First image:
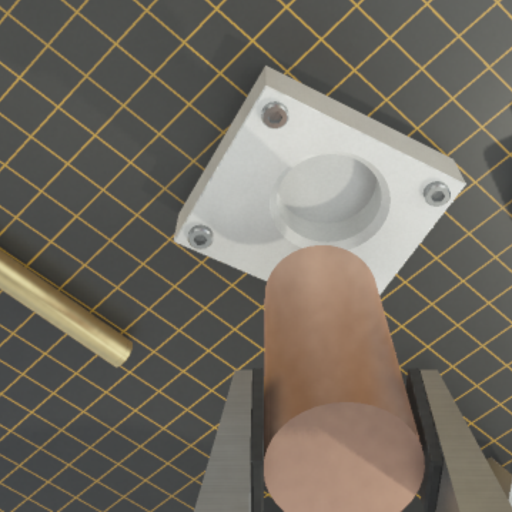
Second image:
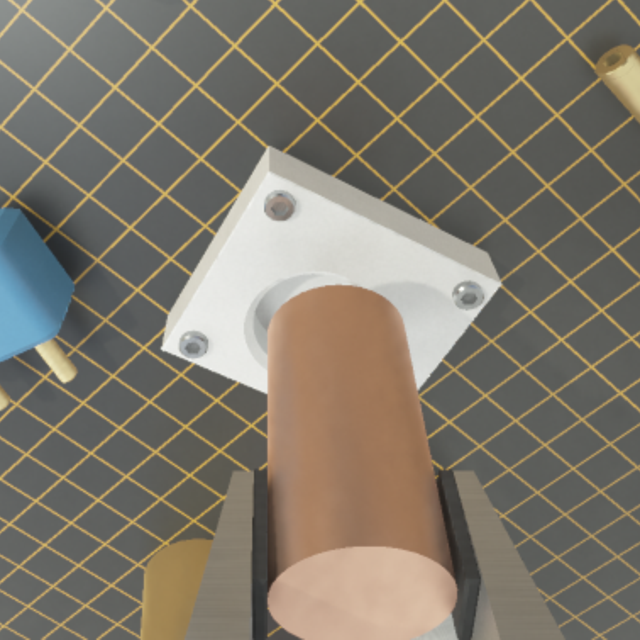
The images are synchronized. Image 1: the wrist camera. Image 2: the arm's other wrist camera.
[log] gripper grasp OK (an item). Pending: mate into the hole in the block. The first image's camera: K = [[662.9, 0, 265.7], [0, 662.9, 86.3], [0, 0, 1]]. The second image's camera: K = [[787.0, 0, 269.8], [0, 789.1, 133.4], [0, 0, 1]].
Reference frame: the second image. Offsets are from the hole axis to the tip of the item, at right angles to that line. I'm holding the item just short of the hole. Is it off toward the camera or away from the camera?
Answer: It's off toward the camera.
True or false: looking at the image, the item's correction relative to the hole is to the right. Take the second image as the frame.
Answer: False
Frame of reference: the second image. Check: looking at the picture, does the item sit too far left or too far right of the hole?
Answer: Too far right
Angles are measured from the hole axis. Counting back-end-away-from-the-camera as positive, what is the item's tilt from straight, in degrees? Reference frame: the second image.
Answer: 8.0 degrees
